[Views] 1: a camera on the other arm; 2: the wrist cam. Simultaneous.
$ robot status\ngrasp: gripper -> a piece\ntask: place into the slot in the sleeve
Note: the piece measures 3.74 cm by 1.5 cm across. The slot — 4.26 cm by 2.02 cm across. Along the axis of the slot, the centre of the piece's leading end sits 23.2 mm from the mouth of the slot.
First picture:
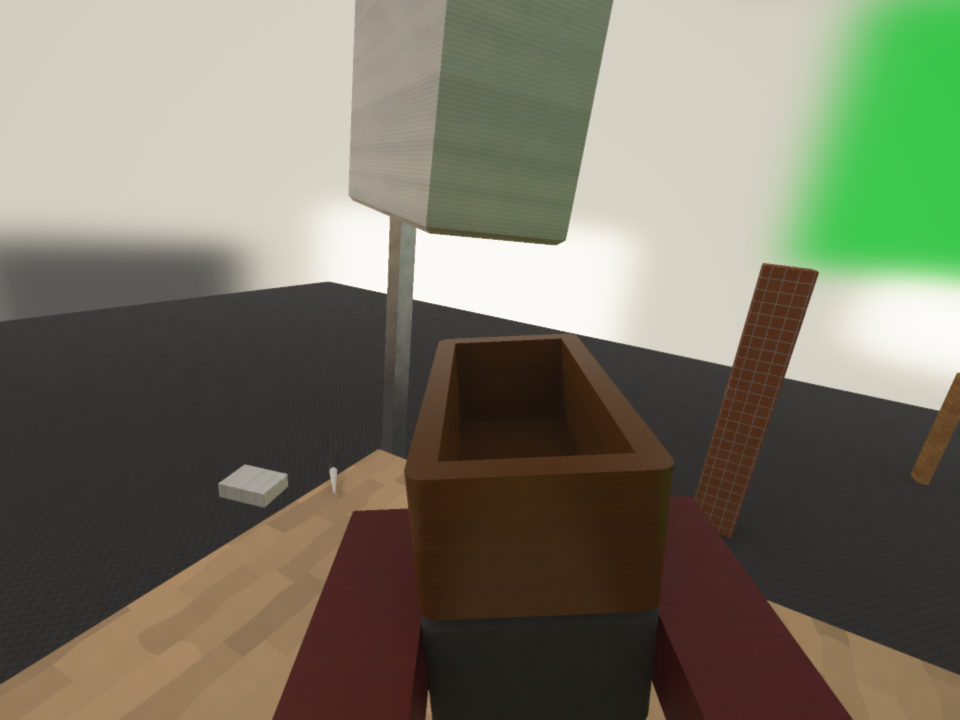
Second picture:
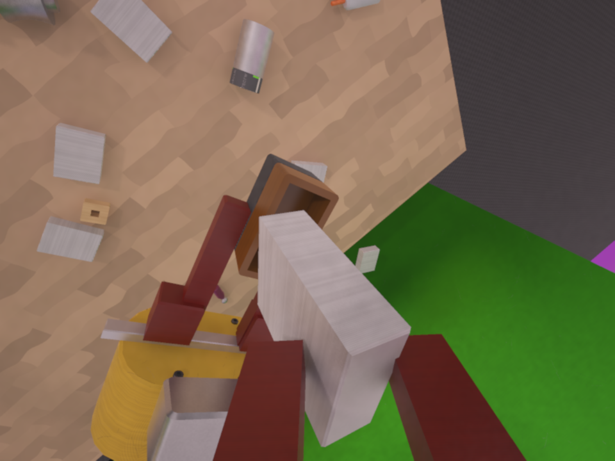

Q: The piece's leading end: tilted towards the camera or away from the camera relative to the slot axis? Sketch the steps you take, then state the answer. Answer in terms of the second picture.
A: Leading end at (278, 259)
50 mm back along its center line: (360, 391)
If it were straight, that would be at (333, 388)
The difference has a component of 20.4 px away from the camera
At about 2.59 px/mm, that's 20.4 / 2.59 = 7.9 mm
Its rear end leans asin(7.9 / 50) = 9° that way, so its leading end points towards the camera
Answer: towards
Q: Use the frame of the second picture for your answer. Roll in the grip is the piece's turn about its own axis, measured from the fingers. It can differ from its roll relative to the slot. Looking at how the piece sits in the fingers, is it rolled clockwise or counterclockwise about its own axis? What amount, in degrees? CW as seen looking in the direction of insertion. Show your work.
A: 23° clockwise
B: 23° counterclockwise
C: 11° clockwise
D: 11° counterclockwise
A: Across its leading end, its midline runs from (259, 263) to (296, 255)
Square in the fingers, that would run from (259, 266) to (296, 252)
So it's rolled about 11° clockwise
Answer: C
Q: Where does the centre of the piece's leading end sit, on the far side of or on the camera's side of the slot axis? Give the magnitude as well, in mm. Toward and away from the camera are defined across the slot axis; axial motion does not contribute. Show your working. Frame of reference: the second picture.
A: The second picture: leading end at (278, 259), slot at (288, 235)
The first picture: leading end at (433, 218), slot at (518, 381)
Let g be the gap along the axis, d the offset away from the second picture's camera, and s the offset to the right in the second picture
s ≈ -7.4 mm
In the second picture it looks 5.6 mm out along the axis: 0.52 g + 0.85 d + 0.05 s = 5.6
In the first picture it looks 21.1 mm out along the axis: 0.93 g - 0.22 d + 0.29 s = 21.1
Solving: g = 23.3 mm, d = -7.2 mm
Answer: 7.2 mm to the camera's side
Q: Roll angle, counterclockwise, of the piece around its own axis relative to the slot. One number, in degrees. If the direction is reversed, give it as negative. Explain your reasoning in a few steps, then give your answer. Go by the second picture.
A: Across its leading end, its midline runs from (259, 263) to (296, 255)
Matched to the slot, that would run from (261, 256) to (294, 262)
So it's rolled about 25° counterclockwise
Answer: +25
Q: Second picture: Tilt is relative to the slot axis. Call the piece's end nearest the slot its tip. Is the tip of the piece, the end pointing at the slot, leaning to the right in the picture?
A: No
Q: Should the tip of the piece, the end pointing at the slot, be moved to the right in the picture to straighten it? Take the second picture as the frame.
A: Yes
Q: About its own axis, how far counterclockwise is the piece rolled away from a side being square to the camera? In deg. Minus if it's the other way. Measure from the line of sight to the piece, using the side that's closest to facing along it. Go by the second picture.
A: -27
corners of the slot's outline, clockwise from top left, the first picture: (455, 343), (561, 338), (635, 452), (437, 461)
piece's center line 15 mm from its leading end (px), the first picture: (447, 86)
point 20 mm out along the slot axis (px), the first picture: (515, 240)
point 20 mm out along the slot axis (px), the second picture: (302, 260)
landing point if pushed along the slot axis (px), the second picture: (266, 229)
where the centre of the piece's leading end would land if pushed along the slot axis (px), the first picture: (446, 386)
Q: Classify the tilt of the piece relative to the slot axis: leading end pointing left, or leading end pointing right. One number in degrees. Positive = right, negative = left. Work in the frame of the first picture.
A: -10
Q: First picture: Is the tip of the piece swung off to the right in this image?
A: No.
